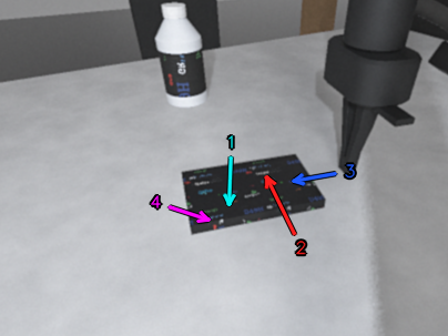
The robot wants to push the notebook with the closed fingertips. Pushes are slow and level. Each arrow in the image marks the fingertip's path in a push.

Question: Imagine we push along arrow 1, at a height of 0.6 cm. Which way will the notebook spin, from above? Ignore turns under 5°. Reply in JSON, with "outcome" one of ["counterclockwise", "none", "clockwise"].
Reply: {"outcome": "counterclockwise"}
